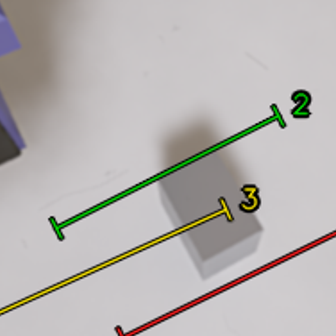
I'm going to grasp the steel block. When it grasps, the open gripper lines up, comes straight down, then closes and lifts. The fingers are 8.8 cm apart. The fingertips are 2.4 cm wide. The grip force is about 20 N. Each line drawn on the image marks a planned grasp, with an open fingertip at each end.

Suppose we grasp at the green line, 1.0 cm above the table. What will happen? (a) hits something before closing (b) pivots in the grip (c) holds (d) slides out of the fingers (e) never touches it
c
